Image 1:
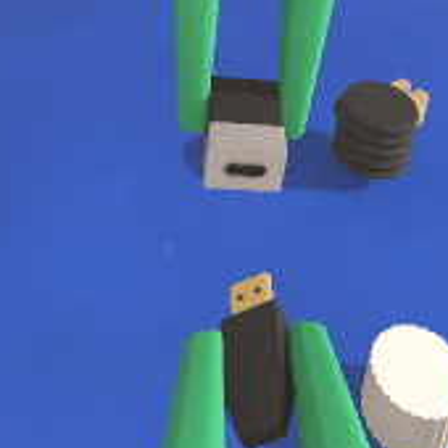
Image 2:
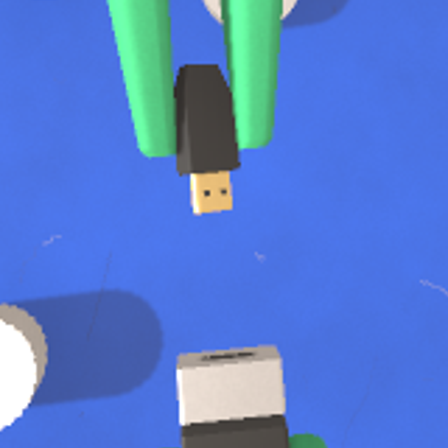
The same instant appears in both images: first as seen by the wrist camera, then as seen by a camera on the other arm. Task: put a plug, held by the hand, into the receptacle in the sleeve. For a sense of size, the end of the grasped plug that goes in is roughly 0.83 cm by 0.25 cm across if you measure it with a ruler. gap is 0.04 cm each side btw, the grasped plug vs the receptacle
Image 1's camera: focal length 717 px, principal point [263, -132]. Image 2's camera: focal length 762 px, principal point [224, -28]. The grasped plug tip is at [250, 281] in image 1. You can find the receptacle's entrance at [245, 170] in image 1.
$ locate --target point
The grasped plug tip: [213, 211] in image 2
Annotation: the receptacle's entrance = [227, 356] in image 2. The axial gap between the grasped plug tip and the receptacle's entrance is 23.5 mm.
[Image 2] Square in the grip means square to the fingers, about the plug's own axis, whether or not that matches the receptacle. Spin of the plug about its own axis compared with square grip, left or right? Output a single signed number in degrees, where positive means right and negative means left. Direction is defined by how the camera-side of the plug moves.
22.8
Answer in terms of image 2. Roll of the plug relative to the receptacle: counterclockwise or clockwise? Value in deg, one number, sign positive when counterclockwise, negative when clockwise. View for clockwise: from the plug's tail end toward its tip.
32.5
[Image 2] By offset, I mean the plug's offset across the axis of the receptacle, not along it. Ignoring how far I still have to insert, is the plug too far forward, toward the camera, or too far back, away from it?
It's too far back.
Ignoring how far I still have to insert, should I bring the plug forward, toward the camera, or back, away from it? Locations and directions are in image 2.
I should bring it forward.
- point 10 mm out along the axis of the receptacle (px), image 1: [247, 206]
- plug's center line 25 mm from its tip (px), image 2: [199, 76]
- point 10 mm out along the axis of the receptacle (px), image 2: [222, 293]
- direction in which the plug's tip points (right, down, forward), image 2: [0.11, 0.96, -0.27]
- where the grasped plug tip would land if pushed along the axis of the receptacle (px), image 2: [224, 351]
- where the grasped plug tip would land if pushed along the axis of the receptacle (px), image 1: [244, 186]
